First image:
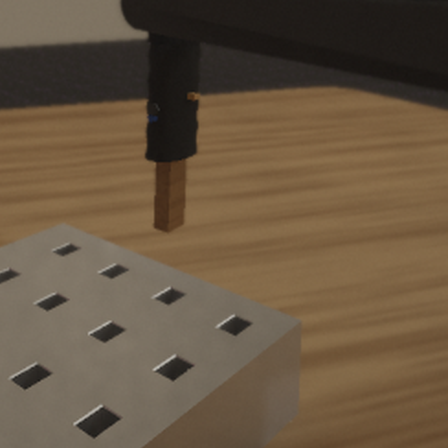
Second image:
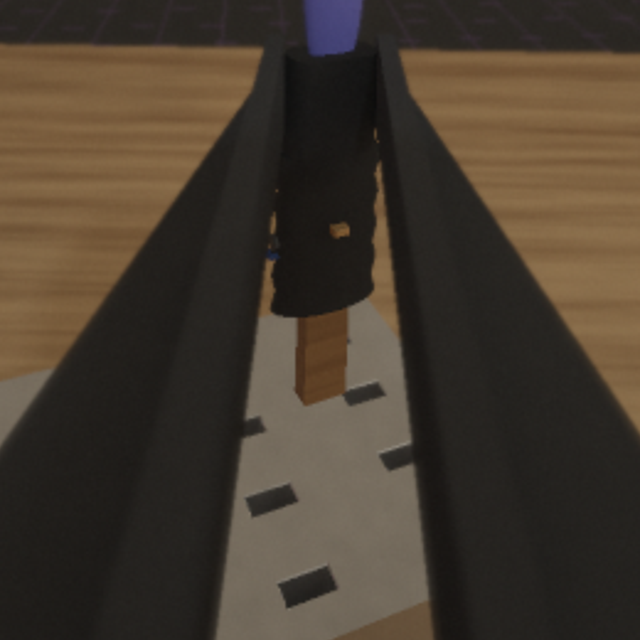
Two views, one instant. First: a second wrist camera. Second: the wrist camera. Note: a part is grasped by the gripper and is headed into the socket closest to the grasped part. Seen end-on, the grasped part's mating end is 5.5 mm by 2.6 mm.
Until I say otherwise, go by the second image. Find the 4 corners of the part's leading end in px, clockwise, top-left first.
[294, 393], [335, 380], [345, 393], [303, 407]

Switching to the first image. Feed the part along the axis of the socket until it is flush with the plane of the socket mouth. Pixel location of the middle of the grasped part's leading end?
[166, 352]

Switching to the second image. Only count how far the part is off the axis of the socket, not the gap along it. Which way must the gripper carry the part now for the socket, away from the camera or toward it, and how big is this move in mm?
Toward the camera, 3.9 mm.

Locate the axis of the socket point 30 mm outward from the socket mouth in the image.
[309, 351]

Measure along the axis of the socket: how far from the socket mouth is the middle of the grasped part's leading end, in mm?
21.7 mm

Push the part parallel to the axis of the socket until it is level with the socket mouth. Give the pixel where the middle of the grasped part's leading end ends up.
[318, 555]

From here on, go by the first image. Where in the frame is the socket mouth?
[174, 367]

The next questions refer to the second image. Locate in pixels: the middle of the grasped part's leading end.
[320, 393]

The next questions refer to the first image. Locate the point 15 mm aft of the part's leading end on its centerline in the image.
[172, 137]

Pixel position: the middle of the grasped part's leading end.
[169, 226]

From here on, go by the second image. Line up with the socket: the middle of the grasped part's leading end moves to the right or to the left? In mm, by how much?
1.2 mm left

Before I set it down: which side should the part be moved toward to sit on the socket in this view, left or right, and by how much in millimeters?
Left, 1.2 millimeters

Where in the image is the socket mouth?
[307, 585]

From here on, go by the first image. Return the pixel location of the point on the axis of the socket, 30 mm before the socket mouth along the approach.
[178, 186]

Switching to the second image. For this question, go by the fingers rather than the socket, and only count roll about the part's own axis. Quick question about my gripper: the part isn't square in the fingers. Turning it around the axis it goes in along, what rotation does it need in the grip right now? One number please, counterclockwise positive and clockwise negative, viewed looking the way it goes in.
-27.3°

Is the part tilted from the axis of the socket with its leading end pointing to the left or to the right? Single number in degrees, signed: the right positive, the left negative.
-1.4

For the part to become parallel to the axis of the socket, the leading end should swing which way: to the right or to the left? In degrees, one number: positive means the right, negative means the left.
1.4

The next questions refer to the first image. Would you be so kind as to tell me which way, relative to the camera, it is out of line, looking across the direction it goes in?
Away from the camera

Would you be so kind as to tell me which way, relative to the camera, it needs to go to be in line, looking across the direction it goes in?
Toward the camera
